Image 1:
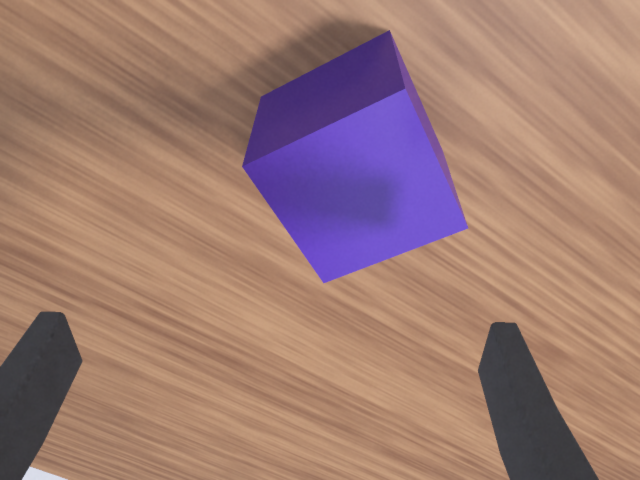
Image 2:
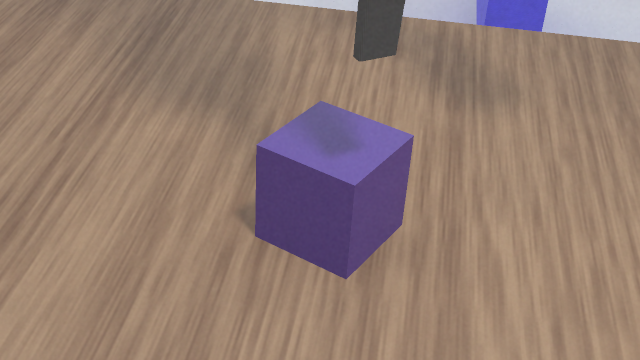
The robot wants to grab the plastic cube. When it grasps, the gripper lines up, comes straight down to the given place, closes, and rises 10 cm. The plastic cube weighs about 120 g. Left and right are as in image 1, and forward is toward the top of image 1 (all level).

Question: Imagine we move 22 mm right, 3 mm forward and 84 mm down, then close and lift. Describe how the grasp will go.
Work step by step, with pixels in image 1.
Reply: Open fingertips: (230, 148) and (497, 154)
Their height above the table: 21 mm
Way in: clear.
The fingers overlap it by 29 mm from their tips.
Width at the pads: 63 mm
Once gripped, the pads press on it about 20° from head-on.
Weight: about 120 g
Center of mass: (356, 157), 1 mm horizontally from the middle of where it's gripped
The pads can hold that.
Answer: It's held firmly, and lifts cleanly.

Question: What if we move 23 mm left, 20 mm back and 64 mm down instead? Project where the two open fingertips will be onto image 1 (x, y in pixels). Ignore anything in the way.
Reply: (96, 237) and (364, 243)
